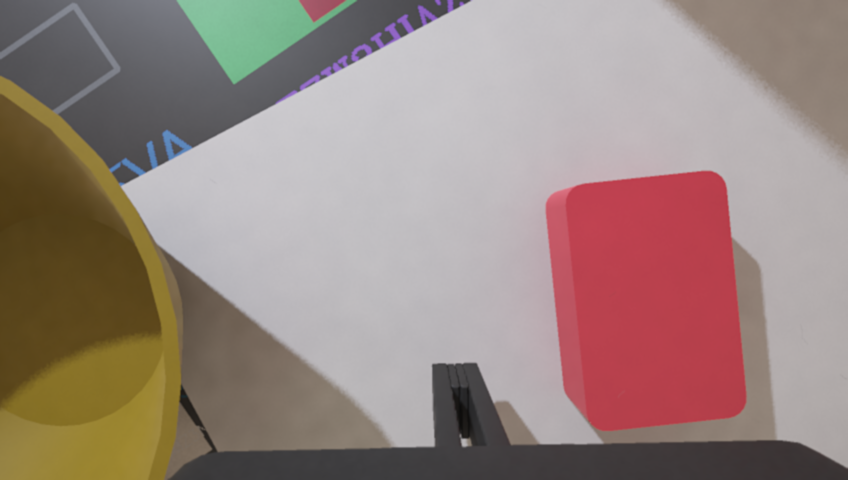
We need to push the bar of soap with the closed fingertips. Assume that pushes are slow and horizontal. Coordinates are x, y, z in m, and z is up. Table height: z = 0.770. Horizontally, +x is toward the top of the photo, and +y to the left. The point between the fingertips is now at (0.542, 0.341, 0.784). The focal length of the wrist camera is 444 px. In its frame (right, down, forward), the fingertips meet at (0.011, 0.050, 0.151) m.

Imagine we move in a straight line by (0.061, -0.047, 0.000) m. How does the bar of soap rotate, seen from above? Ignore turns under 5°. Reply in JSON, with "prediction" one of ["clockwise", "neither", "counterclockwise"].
{"prediction": "clockwise"}

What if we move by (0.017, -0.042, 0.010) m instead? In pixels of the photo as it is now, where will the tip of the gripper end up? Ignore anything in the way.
(591, 343)

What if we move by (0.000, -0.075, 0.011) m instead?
(697, 398)
